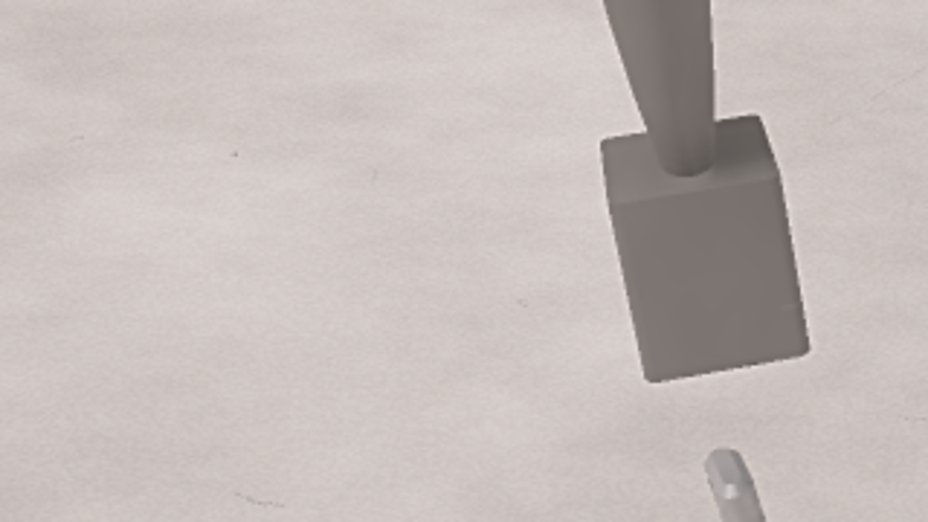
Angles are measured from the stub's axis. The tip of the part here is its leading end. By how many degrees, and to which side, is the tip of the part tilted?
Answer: 6° to the left
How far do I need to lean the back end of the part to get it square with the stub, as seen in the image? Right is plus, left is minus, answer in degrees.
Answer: -6°
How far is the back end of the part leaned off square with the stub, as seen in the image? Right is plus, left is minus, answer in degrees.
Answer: 6°
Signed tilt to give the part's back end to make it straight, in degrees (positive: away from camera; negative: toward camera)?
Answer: -7°
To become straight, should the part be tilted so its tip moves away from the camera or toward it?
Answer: It should be tilted so its tip moves away from the camera.
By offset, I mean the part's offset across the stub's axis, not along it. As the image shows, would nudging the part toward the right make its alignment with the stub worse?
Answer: Yes
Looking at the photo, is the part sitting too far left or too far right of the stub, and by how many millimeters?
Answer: Too far right, 2.9 mm
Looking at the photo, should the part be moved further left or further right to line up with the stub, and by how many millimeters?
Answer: Further left, 2.9 mm
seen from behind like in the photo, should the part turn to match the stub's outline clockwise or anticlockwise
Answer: anticlockwise
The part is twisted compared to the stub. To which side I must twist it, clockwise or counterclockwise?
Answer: Counterclockwise
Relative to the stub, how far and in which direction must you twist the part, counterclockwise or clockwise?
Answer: Twist it 7° counterclockwise.
